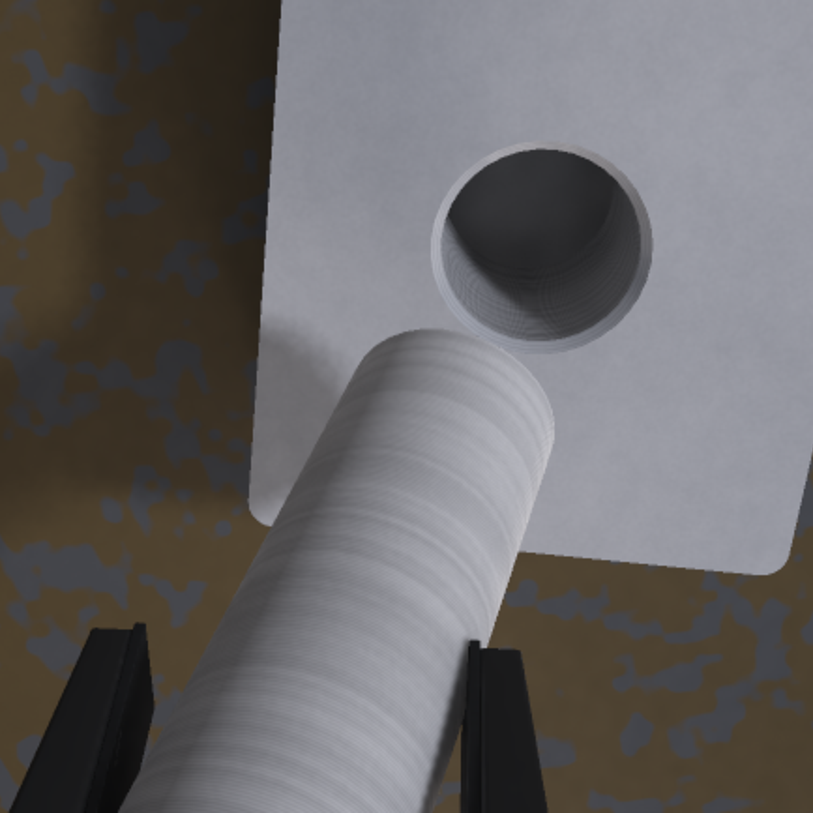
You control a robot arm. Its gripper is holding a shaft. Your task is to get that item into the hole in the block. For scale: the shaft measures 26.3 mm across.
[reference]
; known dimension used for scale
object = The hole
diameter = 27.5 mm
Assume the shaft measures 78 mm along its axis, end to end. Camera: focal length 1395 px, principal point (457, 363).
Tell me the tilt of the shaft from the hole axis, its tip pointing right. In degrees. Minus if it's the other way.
16
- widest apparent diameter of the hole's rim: 201 px
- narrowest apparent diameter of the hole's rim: 191 px
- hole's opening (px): (541, 250)
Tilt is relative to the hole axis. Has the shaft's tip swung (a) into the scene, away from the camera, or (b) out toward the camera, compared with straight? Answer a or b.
b
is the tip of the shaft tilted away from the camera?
no
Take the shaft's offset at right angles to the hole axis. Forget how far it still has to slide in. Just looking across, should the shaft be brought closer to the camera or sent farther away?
closer
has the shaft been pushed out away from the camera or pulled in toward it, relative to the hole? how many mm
pushed out away from the camera, 13.0 mm
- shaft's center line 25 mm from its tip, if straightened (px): (450, 508)
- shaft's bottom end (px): (451, 415)
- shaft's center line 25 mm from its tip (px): (392, 553)
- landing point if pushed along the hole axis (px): (451, 347)
